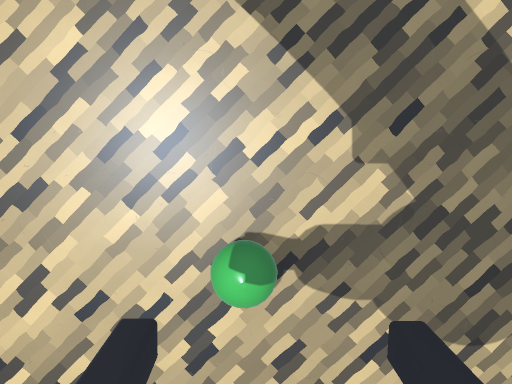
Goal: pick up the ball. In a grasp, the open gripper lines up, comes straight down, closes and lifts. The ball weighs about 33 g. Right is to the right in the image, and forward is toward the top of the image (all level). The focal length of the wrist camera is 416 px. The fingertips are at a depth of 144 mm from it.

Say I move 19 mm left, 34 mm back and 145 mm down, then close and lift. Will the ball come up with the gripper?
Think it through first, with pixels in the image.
Open fingertips: (175, 287) and (289, 288)
Their height above the table: 28 mm
Way in: clear.
The fingers overlap it by 19 mm from their tips.
Width at the pads: 45 mm
Once gripped, the pads press on it about 15° from head-on.
Weight: about 33 g
Center of mass: (243, 273), 9 mm horizontally from the middle of where it's gripped
The pads can hold that.
Answer: Yes.

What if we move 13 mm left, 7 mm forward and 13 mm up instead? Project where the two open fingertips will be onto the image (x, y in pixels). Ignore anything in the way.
(104, 337) and (360, 339)

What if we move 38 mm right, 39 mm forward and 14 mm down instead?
(267, 221) and (482, 224)

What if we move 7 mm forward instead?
(157, 319) and (388, 321)
